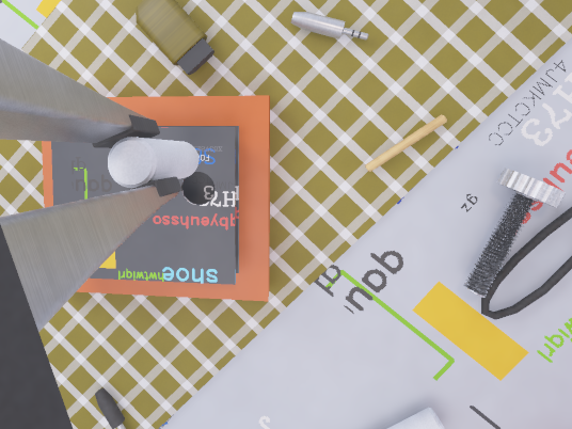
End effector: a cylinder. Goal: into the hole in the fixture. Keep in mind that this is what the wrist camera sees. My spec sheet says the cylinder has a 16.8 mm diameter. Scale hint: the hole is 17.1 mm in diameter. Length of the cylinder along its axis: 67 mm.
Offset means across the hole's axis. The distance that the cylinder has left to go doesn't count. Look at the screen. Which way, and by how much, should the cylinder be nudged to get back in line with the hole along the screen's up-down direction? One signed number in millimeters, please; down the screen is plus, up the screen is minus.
+17 mm
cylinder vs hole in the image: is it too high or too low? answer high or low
high
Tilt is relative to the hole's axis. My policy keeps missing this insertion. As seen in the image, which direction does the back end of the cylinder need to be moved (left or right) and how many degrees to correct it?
Right, 2.0 degrees
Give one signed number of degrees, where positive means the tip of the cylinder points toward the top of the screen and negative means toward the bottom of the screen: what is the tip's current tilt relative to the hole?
-5.0
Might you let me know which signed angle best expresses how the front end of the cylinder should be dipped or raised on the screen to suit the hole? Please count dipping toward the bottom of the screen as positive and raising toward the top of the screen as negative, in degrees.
-5.0°
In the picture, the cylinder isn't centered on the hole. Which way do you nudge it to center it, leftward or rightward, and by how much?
Rightward, 4 mm
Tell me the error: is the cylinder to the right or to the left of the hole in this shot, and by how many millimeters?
To the left, 4 millimeters
